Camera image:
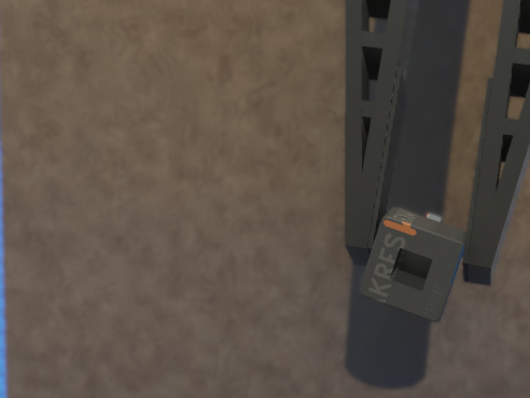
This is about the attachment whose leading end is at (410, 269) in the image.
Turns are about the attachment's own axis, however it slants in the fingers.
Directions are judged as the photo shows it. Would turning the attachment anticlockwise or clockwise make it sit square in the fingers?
Anticlockwise
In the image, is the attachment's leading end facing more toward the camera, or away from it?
Toward
